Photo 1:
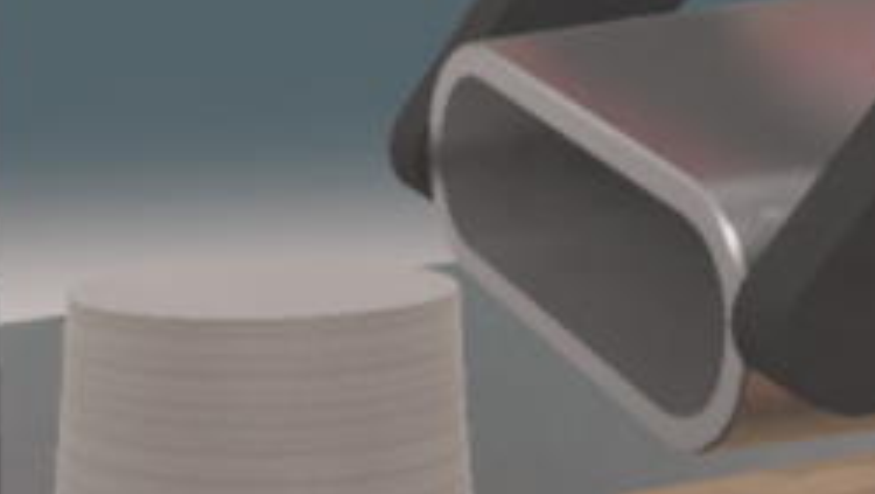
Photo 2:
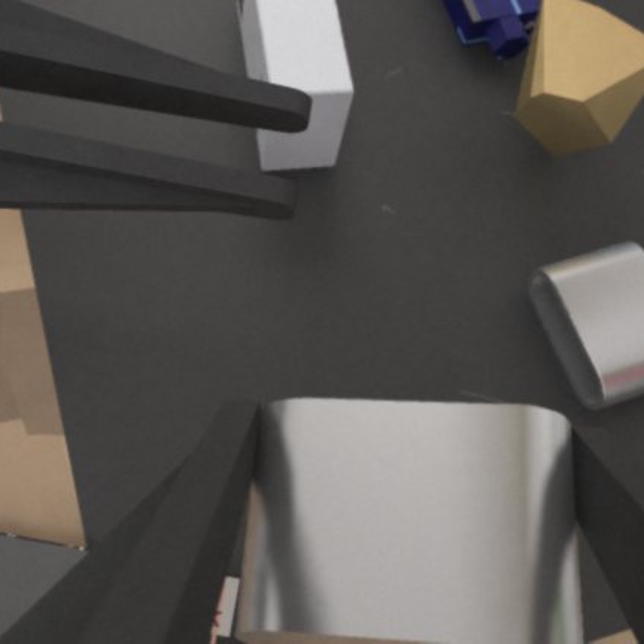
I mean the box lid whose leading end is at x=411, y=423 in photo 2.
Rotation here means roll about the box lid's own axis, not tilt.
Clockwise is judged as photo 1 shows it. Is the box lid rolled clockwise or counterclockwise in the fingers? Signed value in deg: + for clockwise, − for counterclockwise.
7.2
